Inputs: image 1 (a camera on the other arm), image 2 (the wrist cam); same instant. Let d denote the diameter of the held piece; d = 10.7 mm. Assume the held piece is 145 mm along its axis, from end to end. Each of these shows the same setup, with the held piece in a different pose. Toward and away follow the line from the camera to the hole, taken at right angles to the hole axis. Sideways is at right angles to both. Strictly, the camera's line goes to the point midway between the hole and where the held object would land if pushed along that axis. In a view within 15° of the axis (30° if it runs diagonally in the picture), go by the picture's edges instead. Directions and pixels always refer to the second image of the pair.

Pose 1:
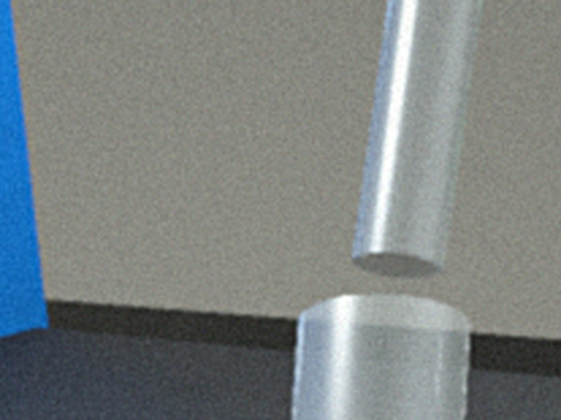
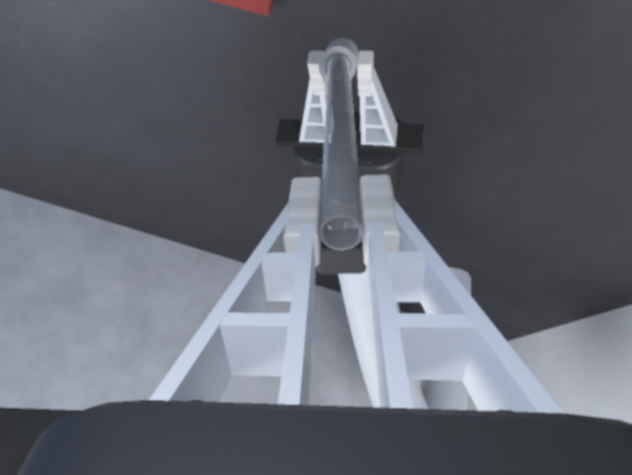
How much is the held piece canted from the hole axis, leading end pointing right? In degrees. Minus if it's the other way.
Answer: -5
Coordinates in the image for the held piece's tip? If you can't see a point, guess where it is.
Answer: (338, 65)
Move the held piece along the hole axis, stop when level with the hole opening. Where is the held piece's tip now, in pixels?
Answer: (339, 62)
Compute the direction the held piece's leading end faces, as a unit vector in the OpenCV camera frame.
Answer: [0.09, -0.59, 0.80]

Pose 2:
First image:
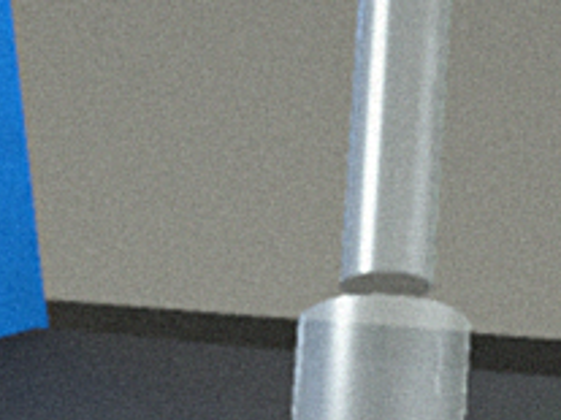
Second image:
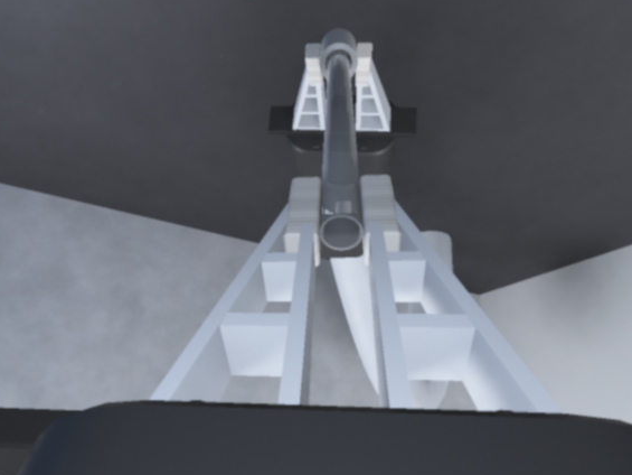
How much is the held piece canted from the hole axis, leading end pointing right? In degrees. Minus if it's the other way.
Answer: 0
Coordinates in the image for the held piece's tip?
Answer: (338, 65)
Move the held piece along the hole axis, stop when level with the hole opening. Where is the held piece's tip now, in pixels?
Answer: (338, 63)
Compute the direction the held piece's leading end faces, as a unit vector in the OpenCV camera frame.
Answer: [0.09, -0.59, 0.80]

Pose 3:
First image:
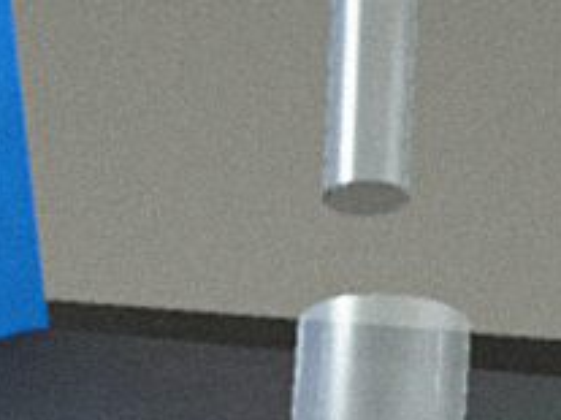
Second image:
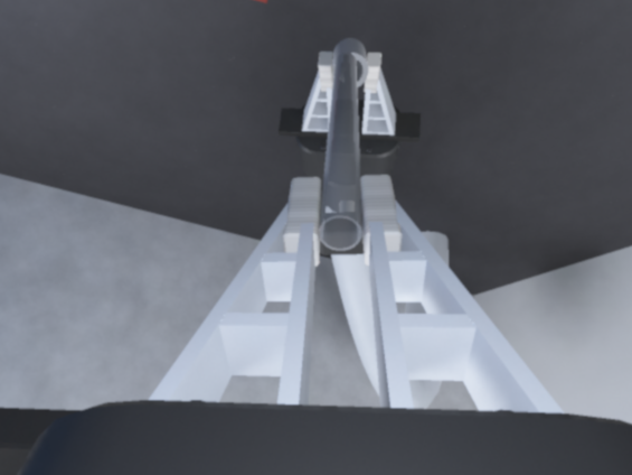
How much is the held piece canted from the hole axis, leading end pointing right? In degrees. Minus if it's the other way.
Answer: 1
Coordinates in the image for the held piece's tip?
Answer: (345, 63)
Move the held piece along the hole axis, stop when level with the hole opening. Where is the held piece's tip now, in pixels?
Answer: (345, 53)
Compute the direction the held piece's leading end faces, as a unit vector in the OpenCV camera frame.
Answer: [0.12, -0.60, 0.79]

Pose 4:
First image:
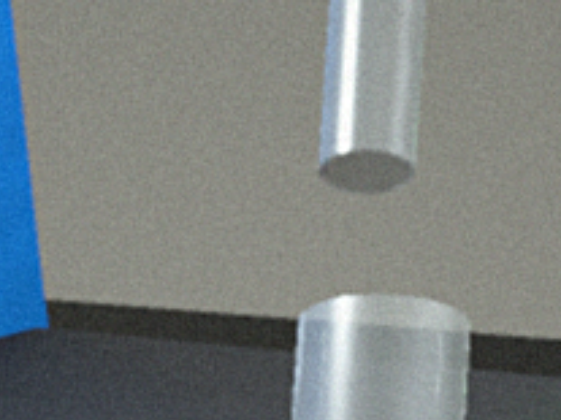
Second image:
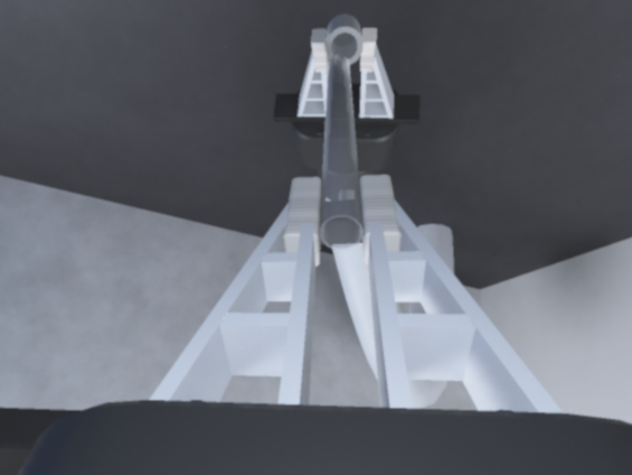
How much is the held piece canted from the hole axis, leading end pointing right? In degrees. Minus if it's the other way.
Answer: 0
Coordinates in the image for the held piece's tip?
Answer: (338, 65)
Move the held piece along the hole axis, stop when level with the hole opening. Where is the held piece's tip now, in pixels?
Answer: (338, 57)
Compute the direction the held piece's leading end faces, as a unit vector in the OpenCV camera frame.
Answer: [0.09, -0.59, 0.80]

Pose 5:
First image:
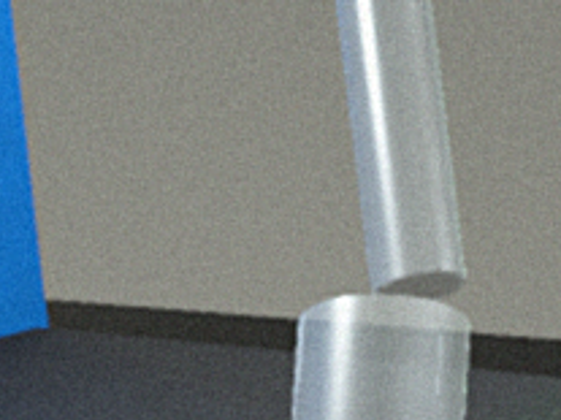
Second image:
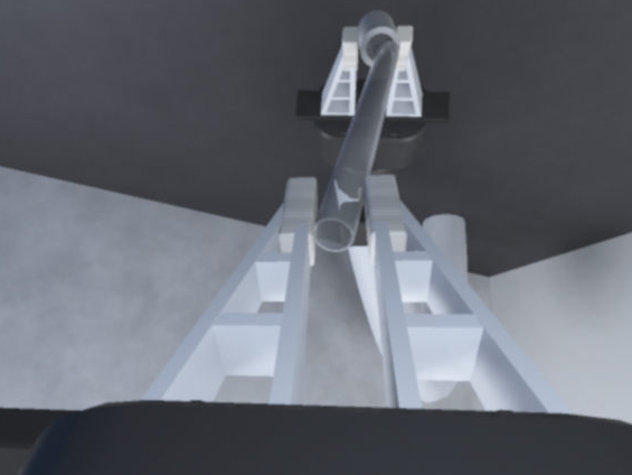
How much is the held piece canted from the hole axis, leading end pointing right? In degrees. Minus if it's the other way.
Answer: 10
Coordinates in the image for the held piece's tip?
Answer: (388, 52)
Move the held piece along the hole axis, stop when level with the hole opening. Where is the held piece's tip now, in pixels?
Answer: (387, 49)
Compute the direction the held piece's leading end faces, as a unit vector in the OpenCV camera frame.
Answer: [0.27, -0.62, 0.74]

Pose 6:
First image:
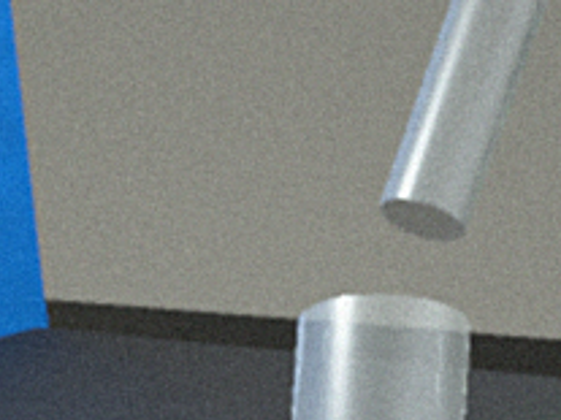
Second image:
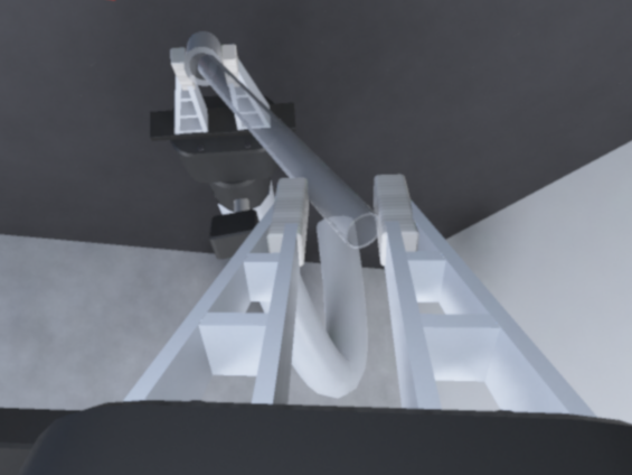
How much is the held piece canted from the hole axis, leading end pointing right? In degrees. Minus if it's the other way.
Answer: -16
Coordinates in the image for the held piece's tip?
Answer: (208, 65)
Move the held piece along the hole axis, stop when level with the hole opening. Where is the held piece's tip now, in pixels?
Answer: (209, 57)
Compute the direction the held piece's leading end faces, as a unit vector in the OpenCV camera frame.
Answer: [-0.39, -0.56, 0.73]
